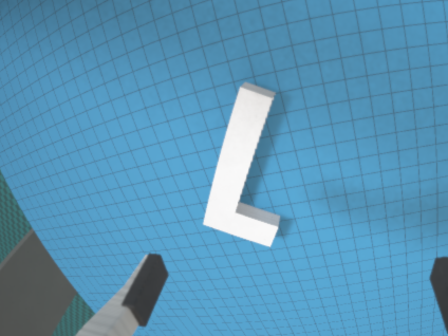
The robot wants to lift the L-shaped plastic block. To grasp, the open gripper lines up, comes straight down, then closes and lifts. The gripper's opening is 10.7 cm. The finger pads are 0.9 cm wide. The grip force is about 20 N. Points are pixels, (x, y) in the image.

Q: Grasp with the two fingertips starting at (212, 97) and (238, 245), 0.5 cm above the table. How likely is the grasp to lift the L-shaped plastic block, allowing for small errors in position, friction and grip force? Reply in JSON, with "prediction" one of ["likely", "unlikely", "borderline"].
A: {"prediction": "unlikely"}
